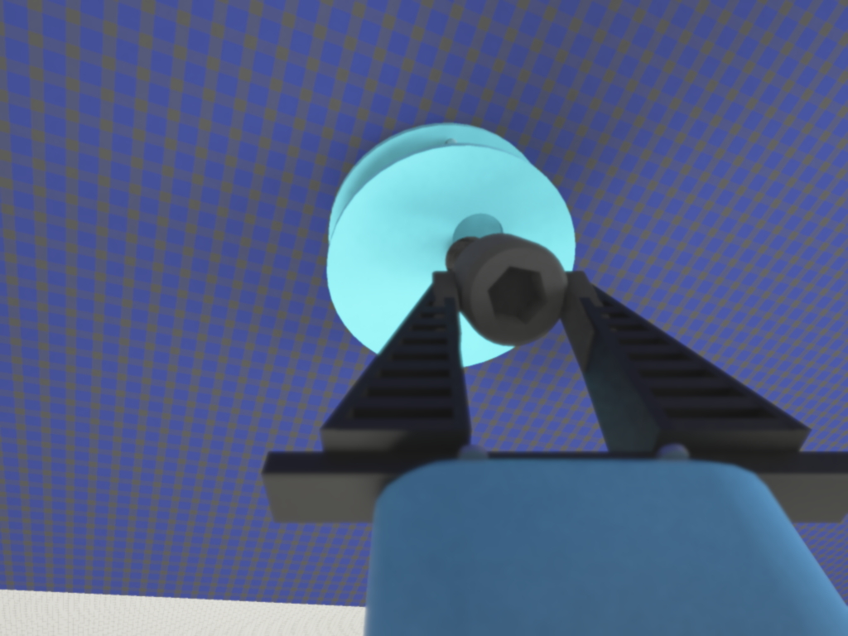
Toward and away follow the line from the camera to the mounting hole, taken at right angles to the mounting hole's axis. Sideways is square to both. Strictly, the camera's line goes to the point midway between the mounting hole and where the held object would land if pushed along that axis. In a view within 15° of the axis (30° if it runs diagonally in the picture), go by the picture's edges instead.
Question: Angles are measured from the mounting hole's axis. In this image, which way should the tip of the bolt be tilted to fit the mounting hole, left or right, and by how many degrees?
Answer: Right, 8 degrees
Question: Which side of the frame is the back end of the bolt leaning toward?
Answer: Right
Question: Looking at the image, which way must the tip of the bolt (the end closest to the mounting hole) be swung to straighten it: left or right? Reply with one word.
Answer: right
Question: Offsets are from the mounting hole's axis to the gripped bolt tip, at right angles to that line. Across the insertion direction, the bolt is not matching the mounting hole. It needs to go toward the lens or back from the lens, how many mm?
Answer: Toward the lens, 4.3 mm.
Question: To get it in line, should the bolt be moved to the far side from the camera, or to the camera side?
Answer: To the camera side, 4.3 mm.
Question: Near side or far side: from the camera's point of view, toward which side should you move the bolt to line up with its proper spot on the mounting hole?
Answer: Near side
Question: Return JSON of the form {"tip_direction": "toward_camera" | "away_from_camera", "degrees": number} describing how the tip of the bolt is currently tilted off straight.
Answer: {"tip_direction": "away_from_camera", "degrees": 17}
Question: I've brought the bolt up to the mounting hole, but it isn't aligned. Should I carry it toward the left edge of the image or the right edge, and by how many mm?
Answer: The right edge, 7.4 mm
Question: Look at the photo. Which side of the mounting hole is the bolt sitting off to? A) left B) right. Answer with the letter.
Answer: A
